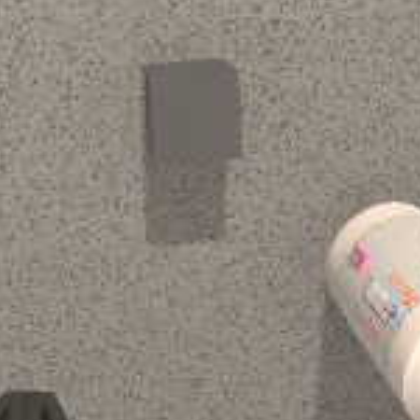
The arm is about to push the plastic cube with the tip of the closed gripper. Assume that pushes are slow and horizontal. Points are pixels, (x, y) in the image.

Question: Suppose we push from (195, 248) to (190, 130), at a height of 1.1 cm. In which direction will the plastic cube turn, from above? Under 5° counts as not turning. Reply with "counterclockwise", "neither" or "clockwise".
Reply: neither
